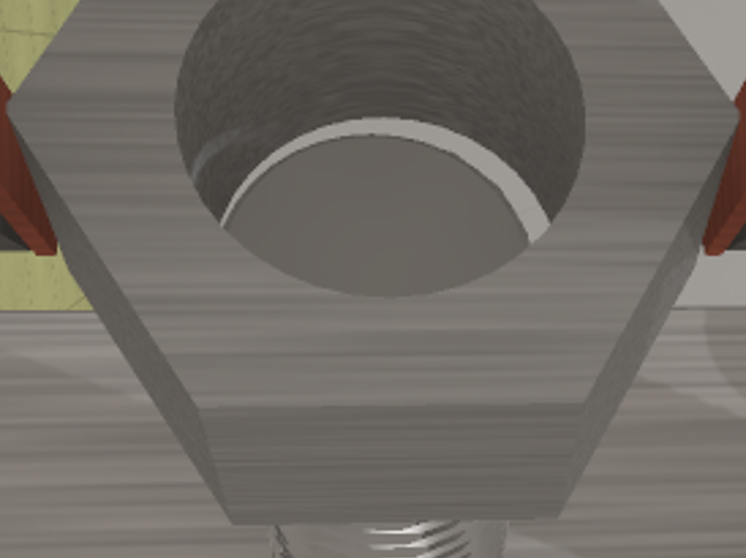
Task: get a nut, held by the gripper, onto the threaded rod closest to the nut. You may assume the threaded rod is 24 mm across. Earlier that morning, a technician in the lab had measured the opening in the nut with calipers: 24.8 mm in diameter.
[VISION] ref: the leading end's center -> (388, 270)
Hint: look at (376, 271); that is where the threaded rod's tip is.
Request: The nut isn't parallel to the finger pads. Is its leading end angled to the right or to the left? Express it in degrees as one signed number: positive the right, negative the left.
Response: 0

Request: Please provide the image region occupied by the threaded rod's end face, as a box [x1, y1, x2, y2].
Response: [223, 138, 527, 411]

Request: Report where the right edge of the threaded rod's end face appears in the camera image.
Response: (527, 270)

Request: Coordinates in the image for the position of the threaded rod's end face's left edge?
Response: (222, 273)

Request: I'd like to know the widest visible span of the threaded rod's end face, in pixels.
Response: 306 px

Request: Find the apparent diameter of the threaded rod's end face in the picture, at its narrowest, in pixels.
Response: 273 px

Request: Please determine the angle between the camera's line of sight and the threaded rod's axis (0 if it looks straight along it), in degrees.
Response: 27°

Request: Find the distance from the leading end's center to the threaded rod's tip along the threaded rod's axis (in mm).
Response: 0.2 mm

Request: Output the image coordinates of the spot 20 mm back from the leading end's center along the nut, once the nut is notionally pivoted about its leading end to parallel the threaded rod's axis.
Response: (383, 115)

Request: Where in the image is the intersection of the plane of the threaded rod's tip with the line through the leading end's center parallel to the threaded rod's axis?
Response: (388, 271)

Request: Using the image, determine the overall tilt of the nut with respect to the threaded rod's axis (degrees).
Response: 0°
